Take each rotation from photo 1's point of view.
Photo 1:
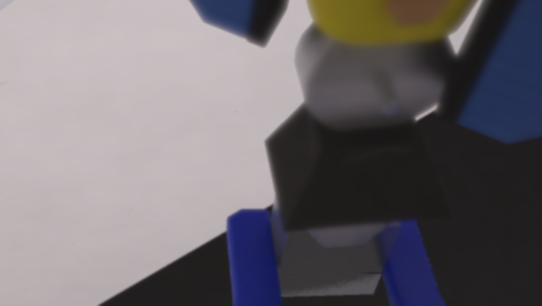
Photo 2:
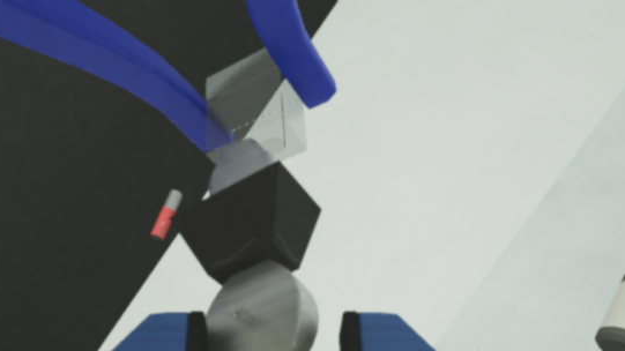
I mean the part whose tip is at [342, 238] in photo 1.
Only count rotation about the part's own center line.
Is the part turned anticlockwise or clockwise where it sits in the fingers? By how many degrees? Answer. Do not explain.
31° anticlockwise

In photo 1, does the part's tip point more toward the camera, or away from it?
Away

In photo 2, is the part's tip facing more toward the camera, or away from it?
Away
